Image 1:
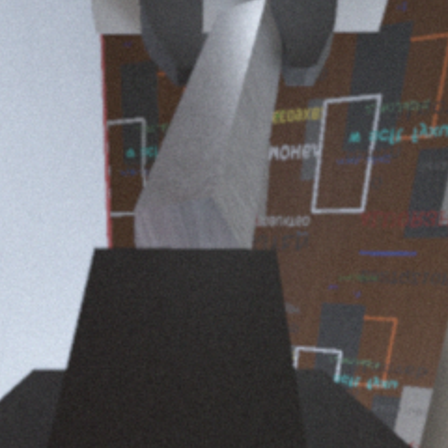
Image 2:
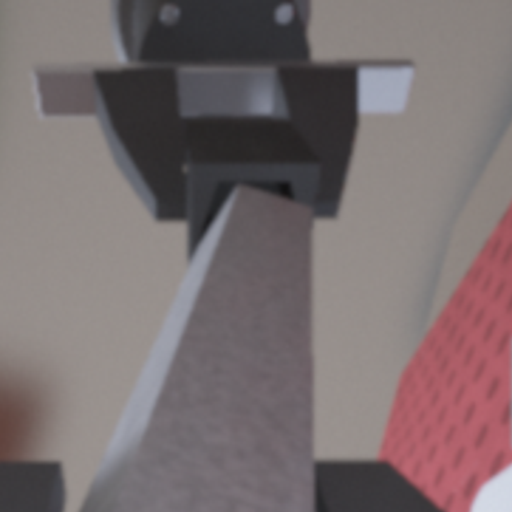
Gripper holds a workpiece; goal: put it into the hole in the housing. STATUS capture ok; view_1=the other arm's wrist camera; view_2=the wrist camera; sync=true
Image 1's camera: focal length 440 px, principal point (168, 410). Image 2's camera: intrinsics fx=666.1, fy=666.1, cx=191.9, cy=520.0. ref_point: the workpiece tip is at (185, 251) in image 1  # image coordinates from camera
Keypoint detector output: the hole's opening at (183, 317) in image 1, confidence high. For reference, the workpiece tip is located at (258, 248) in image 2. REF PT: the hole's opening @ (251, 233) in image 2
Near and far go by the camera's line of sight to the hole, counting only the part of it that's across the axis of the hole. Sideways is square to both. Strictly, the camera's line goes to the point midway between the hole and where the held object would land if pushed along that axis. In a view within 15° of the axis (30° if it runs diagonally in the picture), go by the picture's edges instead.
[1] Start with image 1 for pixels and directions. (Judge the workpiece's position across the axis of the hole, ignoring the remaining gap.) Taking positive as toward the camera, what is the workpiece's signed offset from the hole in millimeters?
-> +2.2 mm

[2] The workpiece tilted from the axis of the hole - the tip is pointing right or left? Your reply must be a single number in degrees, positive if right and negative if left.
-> -9

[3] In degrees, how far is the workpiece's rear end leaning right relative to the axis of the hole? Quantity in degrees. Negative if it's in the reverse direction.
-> +9

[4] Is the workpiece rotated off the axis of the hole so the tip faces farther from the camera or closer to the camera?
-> Farther

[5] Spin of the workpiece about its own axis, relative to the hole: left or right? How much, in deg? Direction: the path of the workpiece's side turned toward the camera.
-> Left, 15°

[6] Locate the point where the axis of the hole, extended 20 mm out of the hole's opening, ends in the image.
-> (185, 253)

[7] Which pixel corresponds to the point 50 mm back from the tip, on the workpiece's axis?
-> (219, 136)

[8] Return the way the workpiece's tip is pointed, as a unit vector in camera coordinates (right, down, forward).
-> [-0.20, 0.82, -0.54]

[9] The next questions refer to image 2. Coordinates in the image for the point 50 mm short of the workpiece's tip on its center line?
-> (240, 339)

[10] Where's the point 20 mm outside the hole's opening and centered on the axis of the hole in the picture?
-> (259, 262)

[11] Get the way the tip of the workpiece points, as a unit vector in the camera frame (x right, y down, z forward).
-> [0.14, -0.61, 0.78]

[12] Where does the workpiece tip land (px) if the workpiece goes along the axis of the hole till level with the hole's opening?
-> (251, 224)

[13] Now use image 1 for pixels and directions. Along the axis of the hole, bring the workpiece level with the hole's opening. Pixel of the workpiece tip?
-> (183, 308)

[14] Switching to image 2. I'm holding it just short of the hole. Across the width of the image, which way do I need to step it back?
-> To the left.
